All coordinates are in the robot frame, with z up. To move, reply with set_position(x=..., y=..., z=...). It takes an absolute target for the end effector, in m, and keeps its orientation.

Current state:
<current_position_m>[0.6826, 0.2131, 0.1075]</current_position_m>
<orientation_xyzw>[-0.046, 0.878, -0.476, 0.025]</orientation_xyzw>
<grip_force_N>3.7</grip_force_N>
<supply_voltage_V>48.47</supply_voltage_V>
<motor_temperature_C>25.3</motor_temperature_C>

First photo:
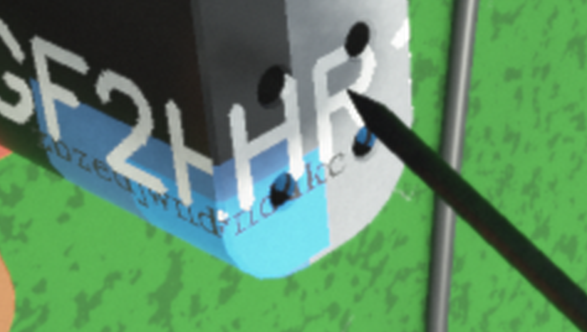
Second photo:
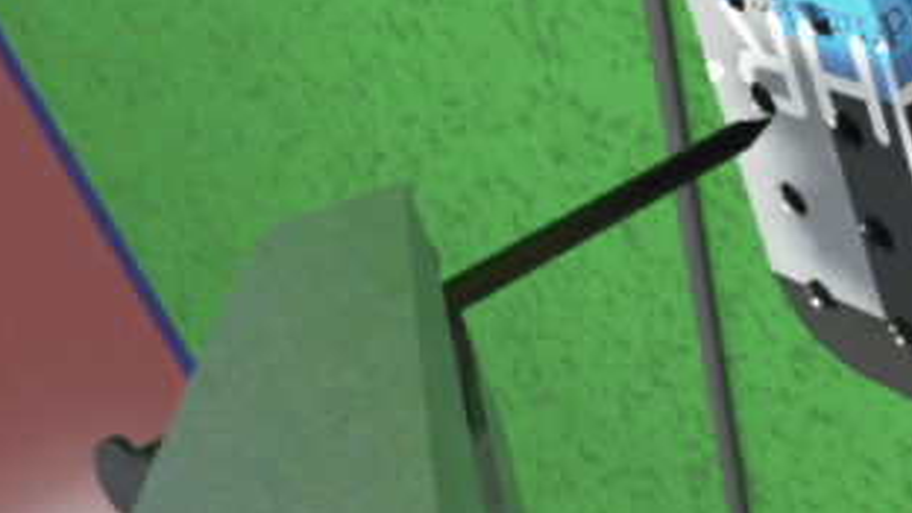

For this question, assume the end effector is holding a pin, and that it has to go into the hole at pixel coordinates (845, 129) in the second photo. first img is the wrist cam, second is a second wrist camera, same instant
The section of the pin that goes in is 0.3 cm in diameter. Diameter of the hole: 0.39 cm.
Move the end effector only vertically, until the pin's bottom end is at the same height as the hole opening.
set_position(x=0.6826, y=0.2131, z=0.1037)
